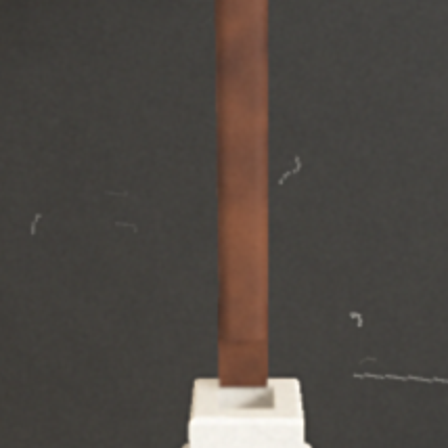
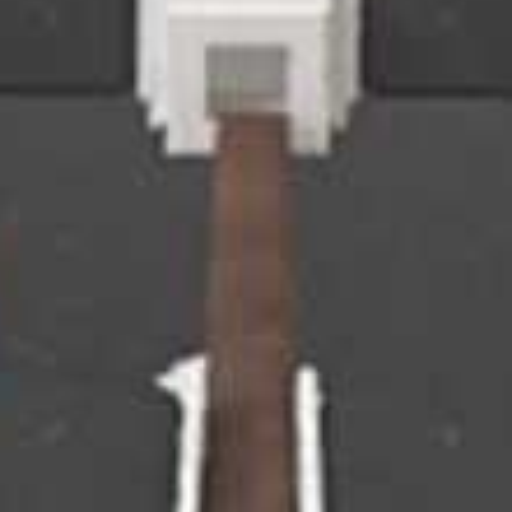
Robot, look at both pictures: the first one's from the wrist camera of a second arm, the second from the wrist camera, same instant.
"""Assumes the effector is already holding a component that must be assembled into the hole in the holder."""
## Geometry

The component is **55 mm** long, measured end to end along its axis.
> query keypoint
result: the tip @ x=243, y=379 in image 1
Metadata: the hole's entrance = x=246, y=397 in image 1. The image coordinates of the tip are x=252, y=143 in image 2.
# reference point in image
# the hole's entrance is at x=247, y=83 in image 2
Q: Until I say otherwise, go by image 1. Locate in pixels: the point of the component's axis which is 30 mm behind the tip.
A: x=241, y=61

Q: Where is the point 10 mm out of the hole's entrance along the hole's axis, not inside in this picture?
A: x=246, y=293

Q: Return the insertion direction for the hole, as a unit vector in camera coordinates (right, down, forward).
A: [0.01, 0.88, 0.47]

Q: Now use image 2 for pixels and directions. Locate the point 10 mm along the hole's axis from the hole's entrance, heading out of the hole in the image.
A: x=246, y=146

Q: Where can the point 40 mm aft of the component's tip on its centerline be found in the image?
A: x=250, y=481

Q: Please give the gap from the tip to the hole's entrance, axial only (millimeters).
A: 0.2 mm

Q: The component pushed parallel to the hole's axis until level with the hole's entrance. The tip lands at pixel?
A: x=252, y=142

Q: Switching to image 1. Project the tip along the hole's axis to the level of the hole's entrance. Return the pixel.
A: x=243, y=380

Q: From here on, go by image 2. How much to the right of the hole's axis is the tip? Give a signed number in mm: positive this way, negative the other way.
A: 0.4

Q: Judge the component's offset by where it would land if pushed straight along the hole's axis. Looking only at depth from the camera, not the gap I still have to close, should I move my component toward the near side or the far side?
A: Toward the near side.

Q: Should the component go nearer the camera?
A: Yes

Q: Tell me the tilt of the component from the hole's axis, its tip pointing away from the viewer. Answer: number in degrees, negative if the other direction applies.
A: 0

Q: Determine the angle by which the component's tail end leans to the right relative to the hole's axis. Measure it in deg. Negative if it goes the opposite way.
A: 0
